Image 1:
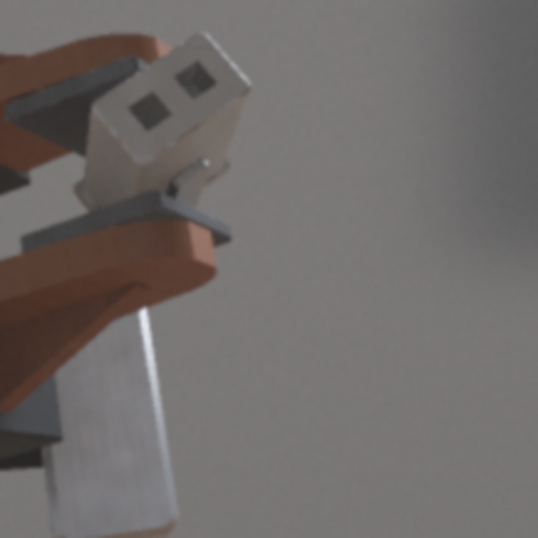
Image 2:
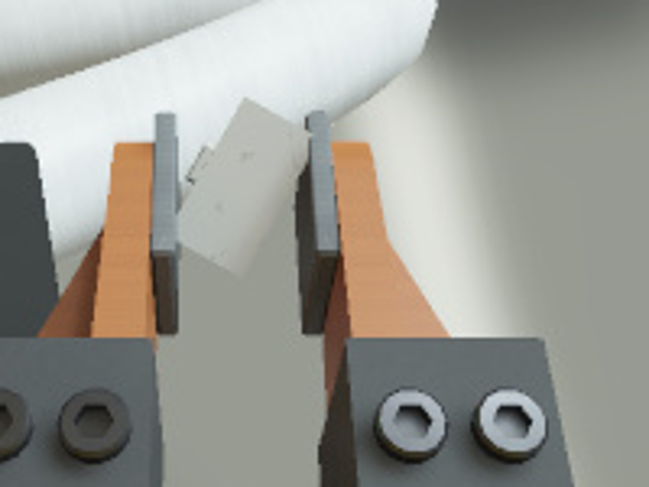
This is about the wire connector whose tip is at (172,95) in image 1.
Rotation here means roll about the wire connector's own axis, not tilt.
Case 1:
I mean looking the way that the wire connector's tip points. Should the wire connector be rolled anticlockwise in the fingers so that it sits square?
Yes
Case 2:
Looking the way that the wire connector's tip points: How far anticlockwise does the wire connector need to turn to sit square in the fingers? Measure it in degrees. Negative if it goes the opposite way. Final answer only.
29.4
